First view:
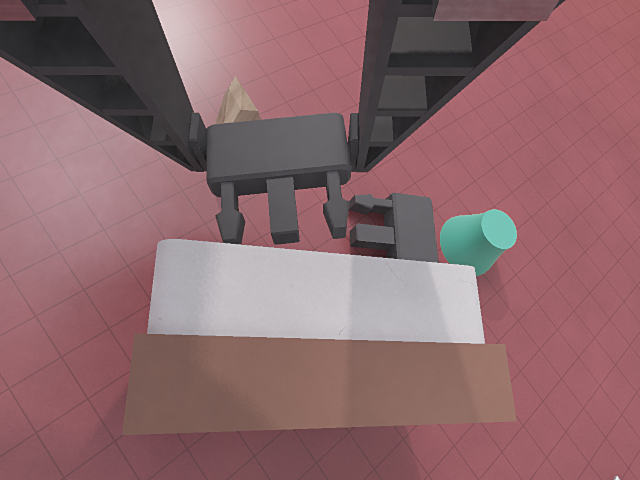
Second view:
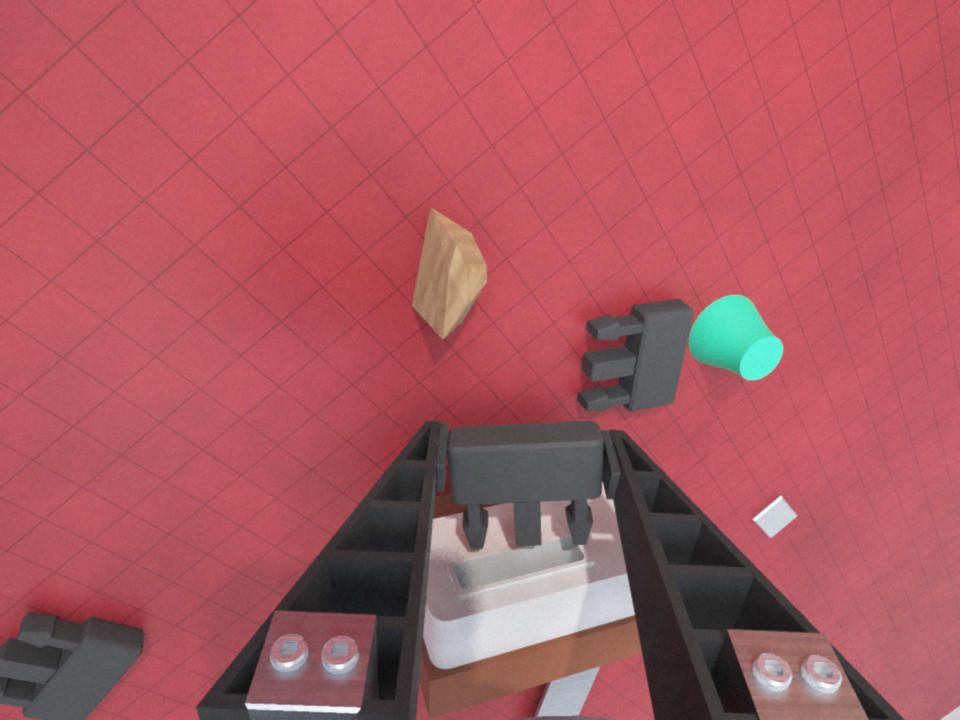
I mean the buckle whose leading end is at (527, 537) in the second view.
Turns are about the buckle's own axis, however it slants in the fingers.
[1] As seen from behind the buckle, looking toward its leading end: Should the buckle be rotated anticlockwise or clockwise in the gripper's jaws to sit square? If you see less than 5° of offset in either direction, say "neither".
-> neither

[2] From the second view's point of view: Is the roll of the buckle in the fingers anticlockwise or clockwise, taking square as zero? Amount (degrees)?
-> 0°

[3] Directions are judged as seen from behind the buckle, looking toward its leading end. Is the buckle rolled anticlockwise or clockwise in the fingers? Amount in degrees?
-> 0°
